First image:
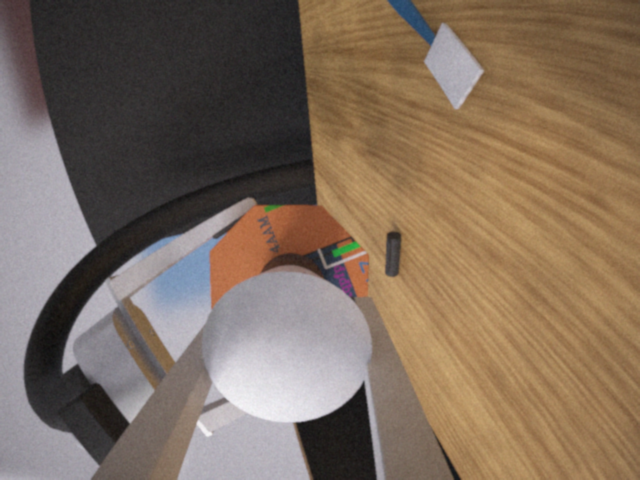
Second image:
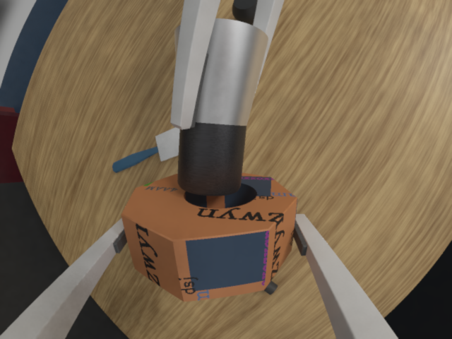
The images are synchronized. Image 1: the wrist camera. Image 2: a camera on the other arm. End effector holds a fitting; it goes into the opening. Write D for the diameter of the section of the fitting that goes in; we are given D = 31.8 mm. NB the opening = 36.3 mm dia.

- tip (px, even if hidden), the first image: (291, 285)
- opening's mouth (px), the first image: (293, 296)
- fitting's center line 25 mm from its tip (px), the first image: (290, 300)
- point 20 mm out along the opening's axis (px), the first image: (288, 306)
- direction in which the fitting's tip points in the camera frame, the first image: [-0.07, -0.11, 0.99]
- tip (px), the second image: (208, 185)
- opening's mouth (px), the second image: (220, 192)
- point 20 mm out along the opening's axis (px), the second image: (218, 153)
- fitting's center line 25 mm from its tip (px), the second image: (212, 135)
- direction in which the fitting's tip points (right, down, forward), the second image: [-0.09, 0.97, 0.23]
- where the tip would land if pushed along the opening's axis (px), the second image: (209, 191)
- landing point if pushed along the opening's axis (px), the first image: (291, 283)
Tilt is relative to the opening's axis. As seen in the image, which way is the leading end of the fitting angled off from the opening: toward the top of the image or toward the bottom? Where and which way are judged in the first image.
top
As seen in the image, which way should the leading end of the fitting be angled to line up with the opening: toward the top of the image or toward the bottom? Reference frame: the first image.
bottom
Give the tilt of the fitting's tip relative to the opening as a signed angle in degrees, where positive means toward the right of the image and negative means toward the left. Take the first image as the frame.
-5°
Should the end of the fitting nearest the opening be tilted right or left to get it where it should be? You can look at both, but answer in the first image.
right
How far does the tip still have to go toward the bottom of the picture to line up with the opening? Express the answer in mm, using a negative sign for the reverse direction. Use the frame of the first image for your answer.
6.5
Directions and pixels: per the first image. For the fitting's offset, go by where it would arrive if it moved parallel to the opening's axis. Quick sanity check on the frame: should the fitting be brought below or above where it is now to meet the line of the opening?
Below
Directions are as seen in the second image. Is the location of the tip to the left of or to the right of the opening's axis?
left
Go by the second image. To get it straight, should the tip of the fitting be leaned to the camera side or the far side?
Lean it 2° to the far side.
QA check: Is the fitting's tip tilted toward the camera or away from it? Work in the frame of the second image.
The tip is tilted 2° toward the camera.
